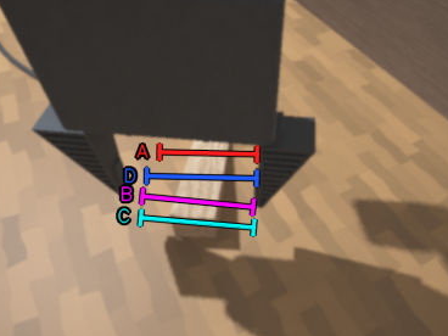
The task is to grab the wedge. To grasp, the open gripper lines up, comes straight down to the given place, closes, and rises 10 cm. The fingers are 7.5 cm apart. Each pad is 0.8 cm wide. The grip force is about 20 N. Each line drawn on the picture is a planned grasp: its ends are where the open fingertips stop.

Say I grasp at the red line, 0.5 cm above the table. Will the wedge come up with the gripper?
Yes.
